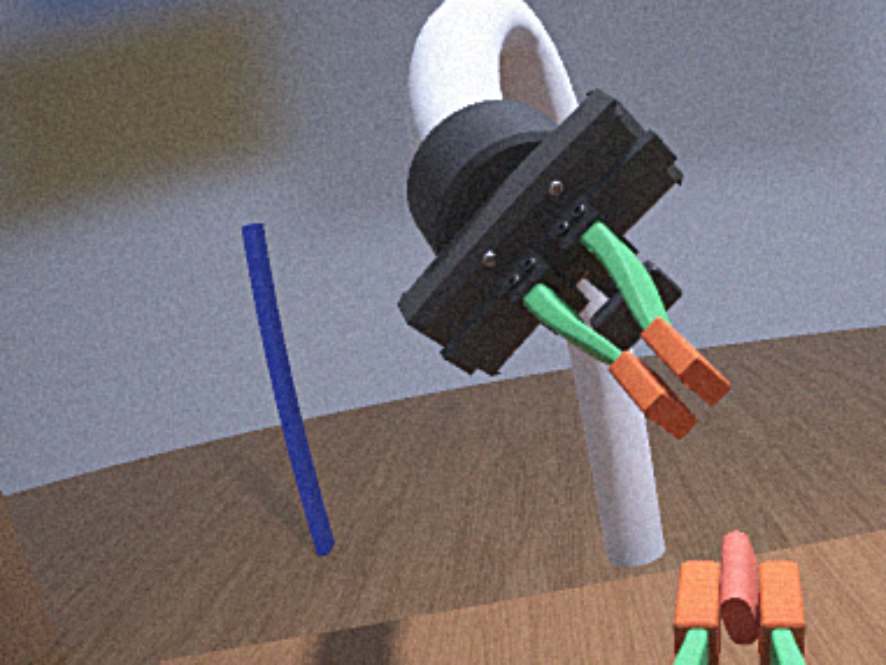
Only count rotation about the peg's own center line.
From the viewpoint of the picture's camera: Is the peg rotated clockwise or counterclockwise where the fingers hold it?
counterclockwise

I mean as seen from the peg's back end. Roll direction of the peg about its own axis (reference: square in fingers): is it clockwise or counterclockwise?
counterclockwise

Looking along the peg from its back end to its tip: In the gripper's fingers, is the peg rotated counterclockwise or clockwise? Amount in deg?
counterclockwise, 19°
